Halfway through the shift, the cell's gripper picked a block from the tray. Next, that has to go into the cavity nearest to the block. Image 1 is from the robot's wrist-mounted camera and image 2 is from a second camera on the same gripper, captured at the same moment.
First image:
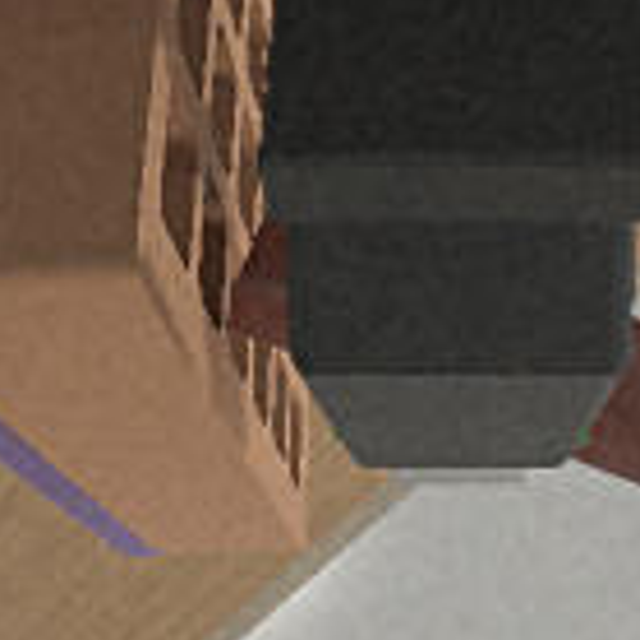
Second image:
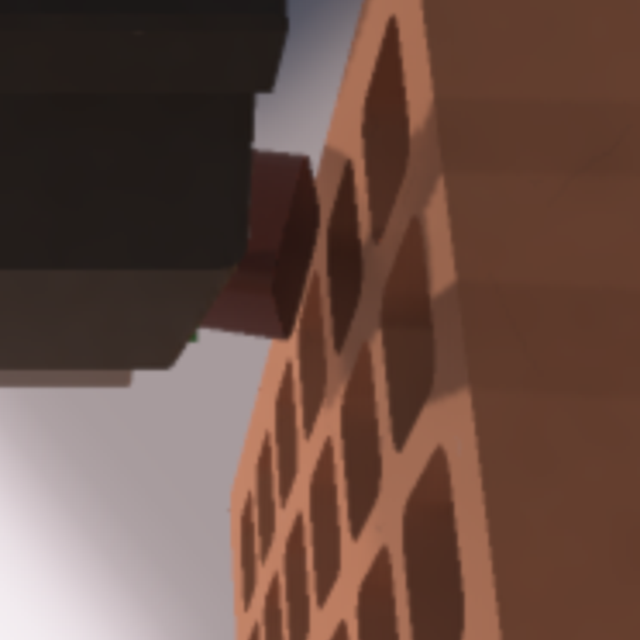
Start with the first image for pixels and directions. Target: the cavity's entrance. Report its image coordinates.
[213, 253]
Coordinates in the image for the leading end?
[251, 254]
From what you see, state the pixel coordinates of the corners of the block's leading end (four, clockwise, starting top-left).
[282, 168], [264, 231], [222, 337], [236, 280]
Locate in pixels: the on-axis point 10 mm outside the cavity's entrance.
[286, 251]
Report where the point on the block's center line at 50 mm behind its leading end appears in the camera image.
[591, 384]
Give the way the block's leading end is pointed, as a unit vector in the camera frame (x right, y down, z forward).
[-0.93, -0.33, -0.17]
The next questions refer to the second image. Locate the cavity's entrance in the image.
[343, 259]
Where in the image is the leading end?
[298, 250]
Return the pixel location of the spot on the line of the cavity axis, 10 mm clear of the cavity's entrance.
[258, 259]
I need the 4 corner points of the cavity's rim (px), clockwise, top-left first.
[351, 144], [364, 286], [335, 367], [324, 235]
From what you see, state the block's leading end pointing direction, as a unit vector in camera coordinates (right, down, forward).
[0.93, 0.18, -0.33]
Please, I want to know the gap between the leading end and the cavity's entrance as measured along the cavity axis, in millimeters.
5.4 mm
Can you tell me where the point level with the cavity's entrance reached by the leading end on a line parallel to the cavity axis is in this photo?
[344, 250]
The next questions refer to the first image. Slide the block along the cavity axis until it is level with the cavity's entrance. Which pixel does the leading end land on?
[212, 255]
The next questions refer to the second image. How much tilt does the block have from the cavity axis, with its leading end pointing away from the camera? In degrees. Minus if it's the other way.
-20.7
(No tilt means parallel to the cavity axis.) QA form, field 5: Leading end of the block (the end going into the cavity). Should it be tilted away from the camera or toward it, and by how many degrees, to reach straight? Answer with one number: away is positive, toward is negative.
20.7°
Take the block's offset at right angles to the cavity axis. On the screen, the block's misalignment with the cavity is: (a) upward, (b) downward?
(a) upward
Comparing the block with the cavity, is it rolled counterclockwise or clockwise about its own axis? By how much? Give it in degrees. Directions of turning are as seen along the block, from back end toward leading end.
Clockwise, 7.1 degrees
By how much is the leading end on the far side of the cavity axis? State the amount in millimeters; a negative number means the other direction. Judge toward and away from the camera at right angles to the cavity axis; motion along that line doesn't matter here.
-0.4
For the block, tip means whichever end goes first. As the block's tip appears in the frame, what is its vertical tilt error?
Tip tilted down
